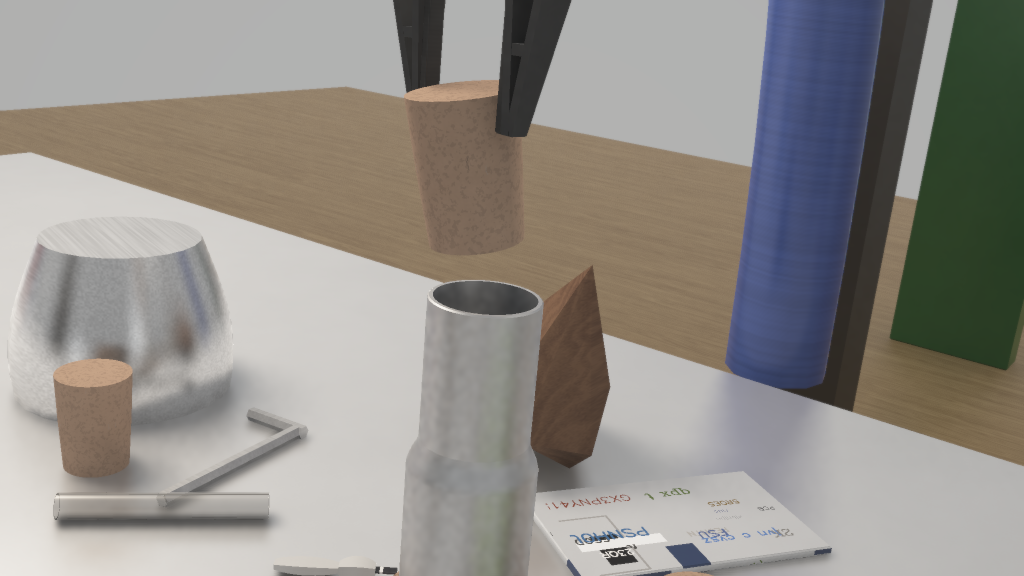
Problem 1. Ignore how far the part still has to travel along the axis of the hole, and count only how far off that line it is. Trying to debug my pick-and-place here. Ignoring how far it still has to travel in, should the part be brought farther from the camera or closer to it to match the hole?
Closer
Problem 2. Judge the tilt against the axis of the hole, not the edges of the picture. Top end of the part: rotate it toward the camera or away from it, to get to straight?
Away
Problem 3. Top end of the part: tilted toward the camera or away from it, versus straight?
Toward
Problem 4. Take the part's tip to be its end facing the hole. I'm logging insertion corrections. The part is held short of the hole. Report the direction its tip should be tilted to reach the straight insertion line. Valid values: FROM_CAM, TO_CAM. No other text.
TO_CAM
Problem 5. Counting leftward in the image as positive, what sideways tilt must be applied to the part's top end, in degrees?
-10°
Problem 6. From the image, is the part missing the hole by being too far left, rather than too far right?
Yes
